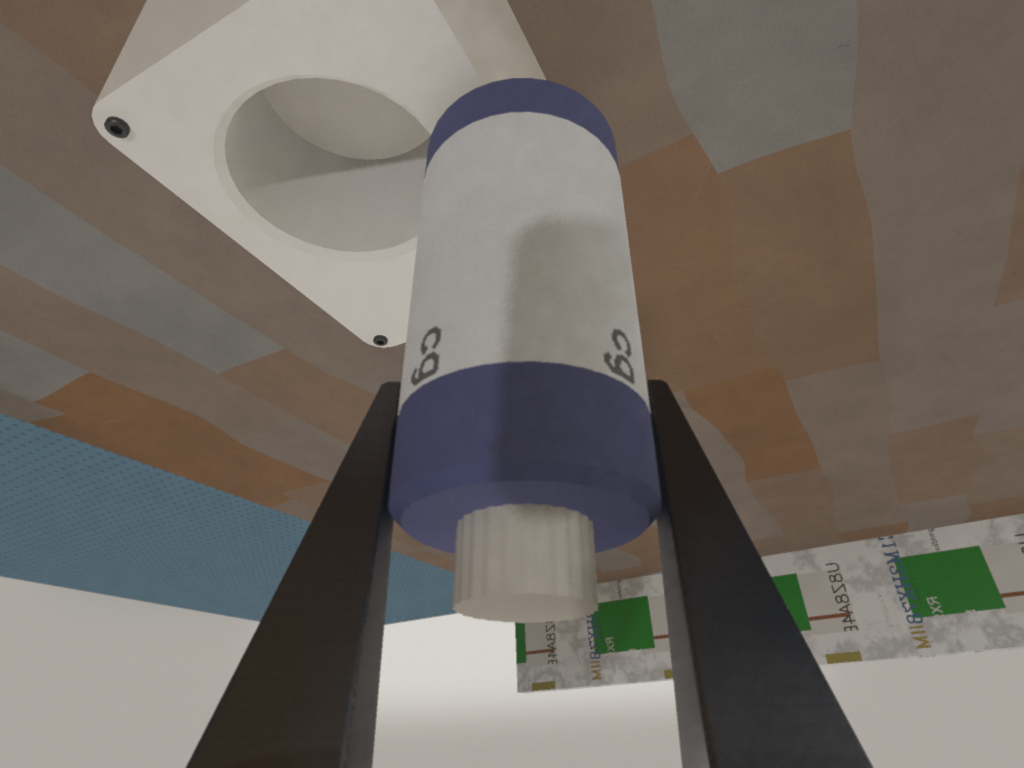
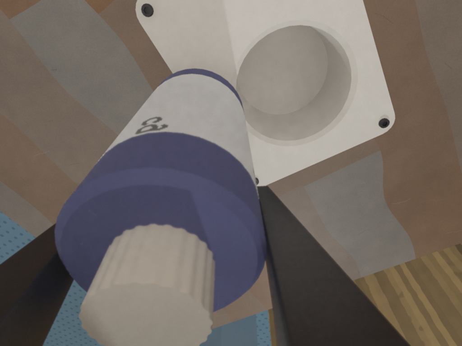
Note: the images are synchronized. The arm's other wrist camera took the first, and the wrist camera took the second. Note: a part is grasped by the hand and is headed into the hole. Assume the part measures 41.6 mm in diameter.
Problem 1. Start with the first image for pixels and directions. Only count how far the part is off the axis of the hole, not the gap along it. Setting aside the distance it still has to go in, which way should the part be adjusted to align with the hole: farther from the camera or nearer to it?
Farther

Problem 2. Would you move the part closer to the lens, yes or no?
No

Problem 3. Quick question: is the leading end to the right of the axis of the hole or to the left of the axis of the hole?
Right

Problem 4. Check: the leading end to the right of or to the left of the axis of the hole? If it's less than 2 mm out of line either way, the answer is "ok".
Right

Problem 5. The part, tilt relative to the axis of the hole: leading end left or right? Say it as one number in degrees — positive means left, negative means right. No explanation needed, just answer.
-2
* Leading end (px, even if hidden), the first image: (521, 159)
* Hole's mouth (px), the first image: (339, 183)
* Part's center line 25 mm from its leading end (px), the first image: (522, 242)
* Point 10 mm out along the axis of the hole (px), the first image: (334, 213)
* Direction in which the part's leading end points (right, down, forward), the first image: [0.00, -0.86, 0.52]
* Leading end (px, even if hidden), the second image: (197, 115)
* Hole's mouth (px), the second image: (293, 90)
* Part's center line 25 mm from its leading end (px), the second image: (192, 138)
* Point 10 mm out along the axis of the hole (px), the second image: (297, 96)
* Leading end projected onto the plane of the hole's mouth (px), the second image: (198, 112)
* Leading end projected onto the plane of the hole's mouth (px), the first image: (520, 148)

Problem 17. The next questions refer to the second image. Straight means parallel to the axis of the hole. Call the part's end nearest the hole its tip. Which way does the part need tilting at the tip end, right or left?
Right

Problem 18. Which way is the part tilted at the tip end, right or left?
Left
